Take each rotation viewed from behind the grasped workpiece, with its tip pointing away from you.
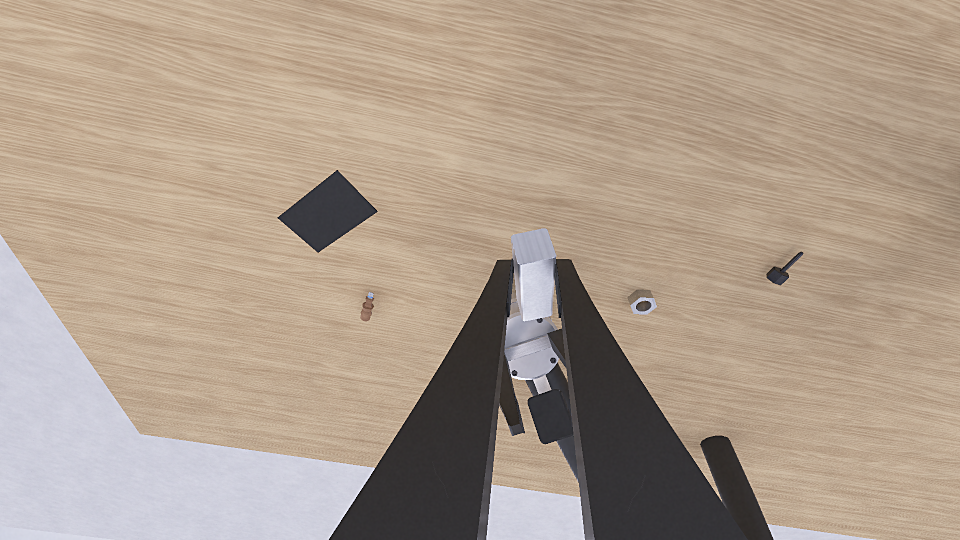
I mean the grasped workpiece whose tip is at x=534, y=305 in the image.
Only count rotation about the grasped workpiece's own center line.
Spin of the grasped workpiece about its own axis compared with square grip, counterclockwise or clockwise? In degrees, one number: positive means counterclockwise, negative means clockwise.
13
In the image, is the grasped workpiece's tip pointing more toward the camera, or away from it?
away
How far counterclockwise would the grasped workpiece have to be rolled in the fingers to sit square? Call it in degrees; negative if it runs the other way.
-13
